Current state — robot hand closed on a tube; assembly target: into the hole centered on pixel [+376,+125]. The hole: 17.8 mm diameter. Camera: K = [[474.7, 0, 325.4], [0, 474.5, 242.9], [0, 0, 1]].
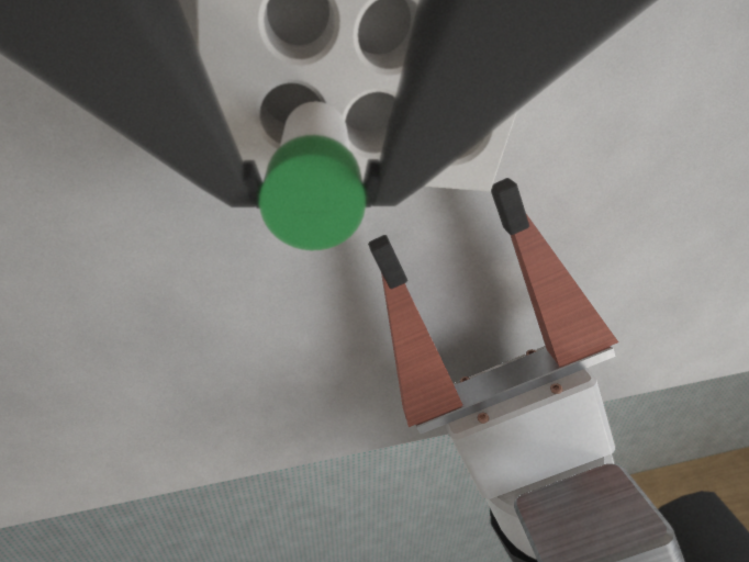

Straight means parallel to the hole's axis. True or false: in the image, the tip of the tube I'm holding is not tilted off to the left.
True
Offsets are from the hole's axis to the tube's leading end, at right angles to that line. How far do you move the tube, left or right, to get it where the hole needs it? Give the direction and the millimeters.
16.9 mm right
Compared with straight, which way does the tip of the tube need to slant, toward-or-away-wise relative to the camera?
Toward the camera
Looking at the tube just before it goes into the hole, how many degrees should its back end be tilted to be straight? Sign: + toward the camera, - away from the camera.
-3.0°
